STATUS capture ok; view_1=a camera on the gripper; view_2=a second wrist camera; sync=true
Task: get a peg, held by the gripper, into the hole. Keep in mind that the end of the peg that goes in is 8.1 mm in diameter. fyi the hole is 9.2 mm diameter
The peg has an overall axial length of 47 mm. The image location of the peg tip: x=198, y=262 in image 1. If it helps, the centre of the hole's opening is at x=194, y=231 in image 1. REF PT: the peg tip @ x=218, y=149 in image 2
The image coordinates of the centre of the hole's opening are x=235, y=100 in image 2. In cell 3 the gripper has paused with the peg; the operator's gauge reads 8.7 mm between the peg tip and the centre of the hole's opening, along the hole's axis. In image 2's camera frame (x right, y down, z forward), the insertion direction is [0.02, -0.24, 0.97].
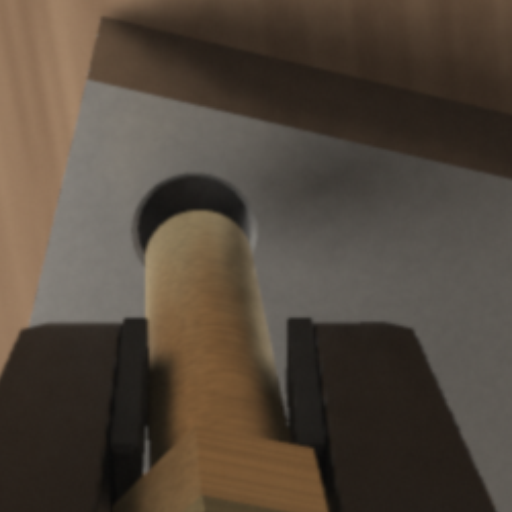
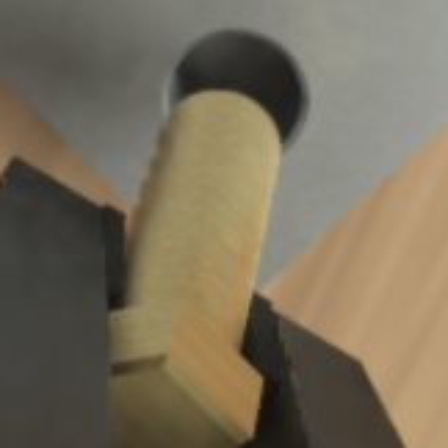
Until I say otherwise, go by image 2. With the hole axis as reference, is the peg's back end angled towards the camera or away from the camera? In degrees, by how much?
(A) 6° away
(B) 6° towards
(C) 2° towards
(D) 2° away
D
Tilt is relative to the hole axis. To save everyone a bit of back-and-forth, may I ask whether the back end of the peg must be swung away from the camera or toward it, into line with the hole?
Toward
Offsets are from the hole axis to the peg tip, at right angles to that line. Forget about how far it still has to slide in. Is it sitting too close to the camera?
No
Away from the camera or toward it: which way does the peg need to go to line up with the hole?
toward
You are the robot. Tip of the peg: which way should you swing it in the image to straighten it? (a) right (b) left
b
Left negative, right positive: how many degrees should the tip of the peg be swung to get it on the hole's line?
-3°
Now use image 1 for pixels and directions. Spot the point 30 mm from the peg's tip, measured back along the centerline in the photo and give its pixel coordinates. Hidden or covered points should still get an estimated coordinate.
x=219, y=443
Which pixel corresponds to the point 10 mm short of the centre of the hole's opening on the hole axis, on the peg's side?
x=194, y=282
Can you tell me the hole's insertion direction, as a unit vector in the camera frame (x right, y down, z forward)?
[-0.03, -0.32, 0.95]
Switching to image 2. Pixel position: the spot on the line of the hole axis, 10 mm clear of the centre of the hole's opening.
x=231, y=144
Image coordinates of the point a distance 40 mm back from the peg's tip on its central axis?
x=149, y=403
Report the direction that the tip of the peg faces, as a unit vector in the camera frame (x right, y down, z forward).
[0.08, -0.27, 0.96]
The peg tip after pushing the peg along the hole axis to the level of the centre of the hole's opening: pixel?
x=222, y=110
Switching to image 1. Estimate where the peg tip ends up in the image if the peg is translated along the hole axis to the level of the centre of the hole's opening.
x=198, y=219
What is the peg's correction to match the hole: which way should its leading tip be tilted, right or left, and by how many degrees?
Right, 2 degrees
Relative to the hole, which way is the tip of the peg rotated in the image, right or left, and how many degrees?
Left, 2 degrees
